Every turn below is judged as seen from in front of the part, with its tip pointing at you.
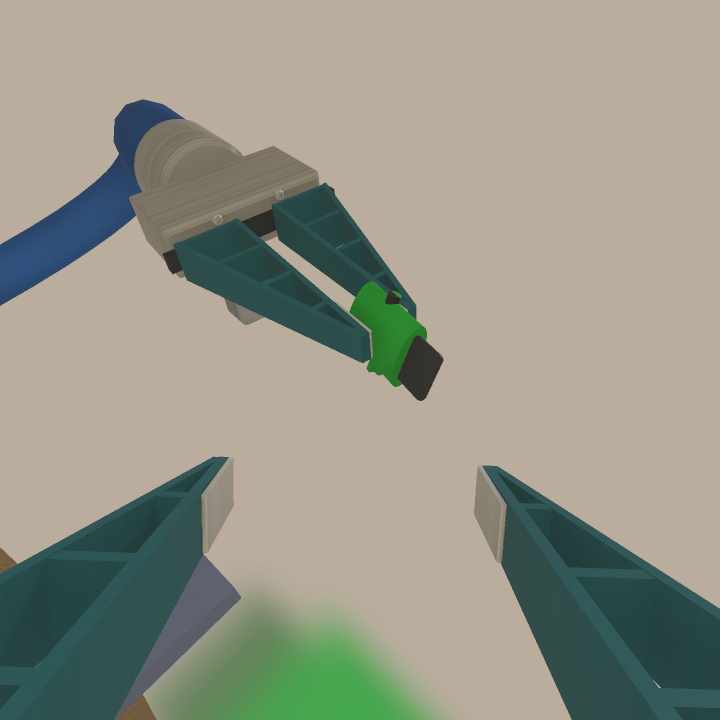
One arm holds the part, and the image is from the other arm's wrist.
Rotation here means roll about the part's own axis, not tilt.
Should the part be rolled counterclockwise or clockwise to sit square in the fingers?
counterclockwise
